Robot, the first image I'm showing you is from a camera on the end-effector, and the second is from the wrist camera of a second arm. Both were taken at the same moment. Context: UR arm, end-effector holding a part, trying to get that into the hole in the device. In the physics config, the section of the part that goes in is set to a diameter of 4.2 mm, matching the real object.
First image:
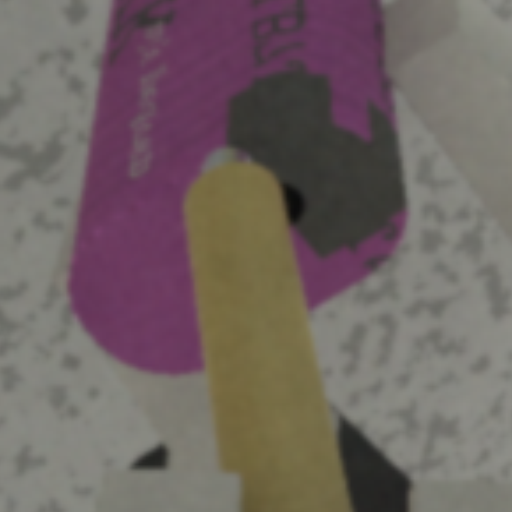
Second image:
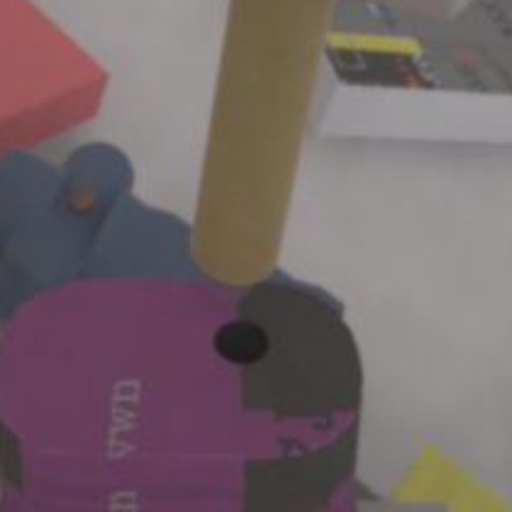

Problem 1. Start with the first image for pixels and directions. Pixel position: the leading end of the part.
(226, 167)

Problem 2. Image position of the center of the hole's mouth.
(277, 206)

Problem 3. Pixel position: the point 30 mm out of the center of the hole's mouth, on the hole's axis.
(281, 506)

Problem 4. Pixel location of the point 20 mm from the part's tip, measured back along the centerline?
(257, 343)

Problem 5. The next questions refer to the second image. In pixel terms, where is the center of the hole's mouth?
(241, 341)

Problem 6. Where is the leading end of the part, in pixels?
(227, 284)

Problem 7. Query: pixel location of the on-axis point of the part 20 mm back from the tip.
(260, 113)

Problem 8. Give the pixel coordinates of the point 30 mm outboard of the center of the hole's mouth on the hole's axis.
(250, 43)

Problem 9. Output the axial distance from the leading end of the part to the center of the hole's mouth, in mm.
0.4

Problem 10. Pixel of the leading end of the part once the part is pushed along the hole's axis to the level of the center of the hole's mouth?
(227, 288)

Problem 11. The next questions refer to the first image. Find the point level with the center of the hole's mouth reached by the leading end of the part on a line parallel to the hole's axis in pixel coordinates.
(226, 164)

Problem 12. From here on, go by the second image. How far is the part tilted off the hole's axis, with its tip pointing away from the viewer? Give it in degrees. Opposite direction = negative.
4

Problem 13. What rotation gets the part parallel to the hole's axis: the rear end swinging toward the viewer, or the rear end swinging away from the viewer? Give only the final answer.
away

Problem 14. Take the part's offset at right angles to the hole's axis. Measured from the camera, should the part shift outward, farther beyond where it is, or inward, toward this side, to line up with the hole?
Inward

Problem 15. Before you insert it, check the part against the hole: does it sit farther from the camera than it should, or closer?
Farther

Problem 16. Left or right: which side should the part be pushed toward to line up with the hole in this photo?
right

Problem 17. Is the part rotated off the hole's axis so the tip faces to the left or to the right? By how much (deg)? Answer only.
7° left

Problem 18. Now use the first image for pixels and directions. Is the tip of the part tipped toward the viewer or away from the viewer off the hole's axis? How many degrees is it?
1° away
